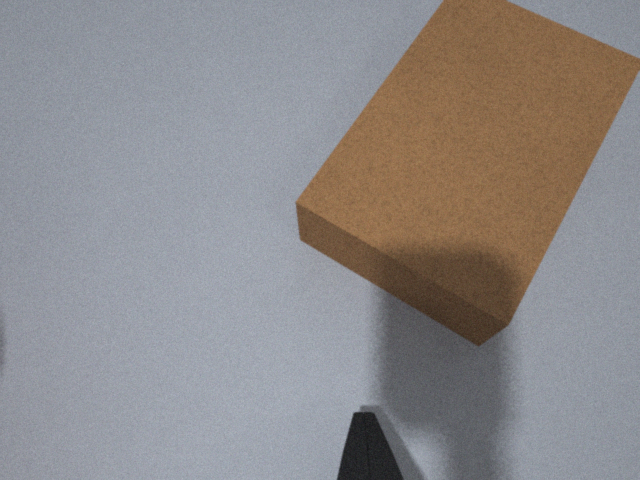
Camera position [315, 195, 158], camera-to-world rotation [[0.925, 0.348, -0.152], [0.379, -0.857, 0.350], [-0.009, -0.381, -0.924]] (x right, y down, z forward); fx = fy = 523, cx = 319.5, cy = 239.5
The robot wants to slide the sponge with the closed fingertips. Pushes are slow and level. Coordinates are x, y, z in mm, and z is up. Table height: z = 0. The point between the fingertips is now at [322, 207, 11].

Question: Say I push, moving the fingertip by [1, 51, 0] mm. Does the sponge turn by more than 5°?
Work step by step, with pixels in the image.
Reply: The push goes from [362, 423] to [425, 258].
In the image, it goes mostly up.
The center of mass is at [468, 152]. Projected to the push's height, it's at [466, 156].
The push's line passes through the center of mass.
Pushing up, through the center of mass, slides it with almost no turn.
Answer: No

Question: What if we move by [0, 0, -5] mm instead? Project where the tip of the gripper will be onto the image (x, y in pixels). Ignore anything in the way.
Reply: [361, 424]

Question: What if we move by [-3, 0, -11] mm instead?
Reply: [349, 420]
